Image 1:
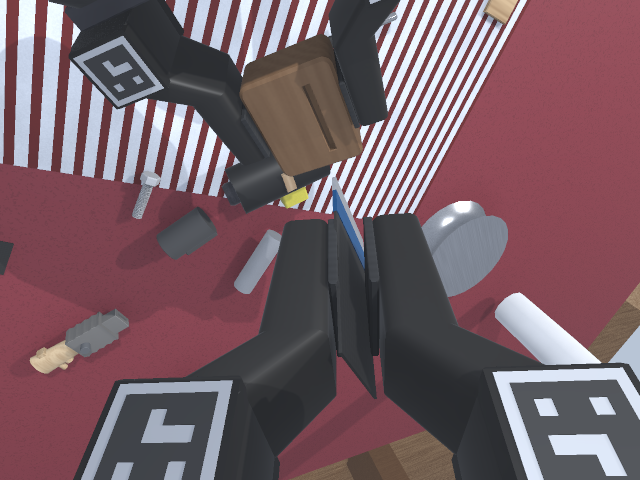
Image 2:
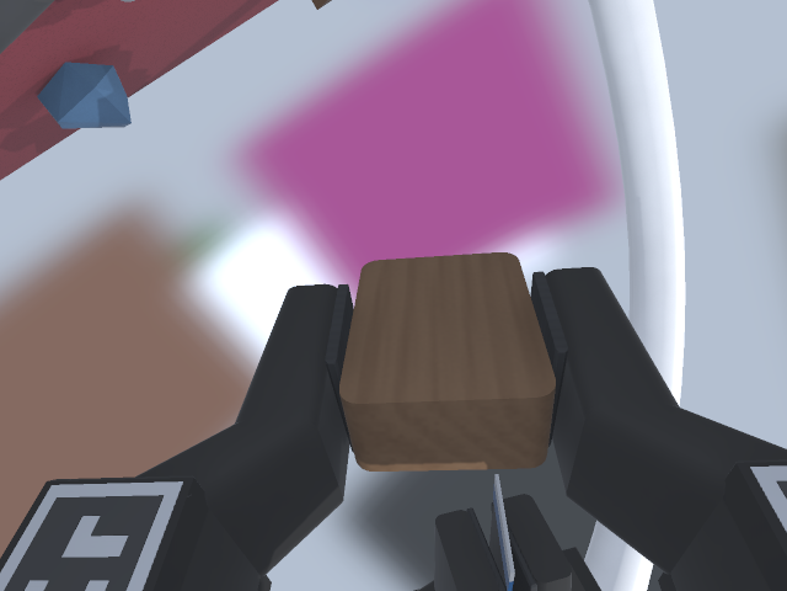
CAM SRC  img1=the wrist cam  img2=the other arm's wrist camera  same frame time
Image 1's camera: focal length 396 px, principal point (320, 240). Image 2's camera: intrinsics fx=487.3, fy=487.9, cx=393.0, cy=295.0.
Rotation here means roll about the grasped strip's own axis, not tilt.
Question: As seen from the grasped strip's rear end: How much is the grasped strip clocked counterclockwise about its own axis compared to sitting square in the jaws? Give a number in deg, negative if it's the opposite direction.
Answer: +14
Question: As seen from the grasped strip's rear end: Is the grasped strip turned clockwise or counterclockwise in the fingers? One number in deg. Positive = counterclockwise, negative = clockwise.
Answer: +14
